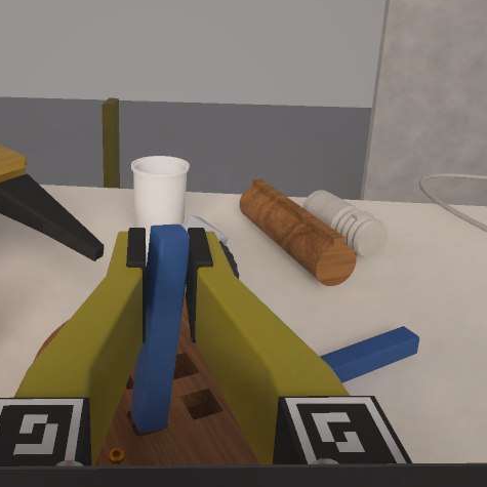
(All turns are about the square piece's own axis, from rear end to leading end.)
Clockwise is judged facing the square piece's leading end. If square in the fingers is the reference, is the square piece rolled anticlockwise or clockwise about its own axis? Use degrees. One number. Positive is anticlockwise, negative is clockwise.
-19
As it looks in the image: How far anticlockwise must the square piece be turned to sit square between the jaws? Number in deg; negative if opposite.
-19
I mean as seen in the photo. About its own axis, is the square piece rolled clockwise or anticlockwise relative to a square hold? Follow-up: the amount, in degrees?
19° anticlockwise
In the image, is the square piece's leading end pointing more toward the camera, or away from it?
Away
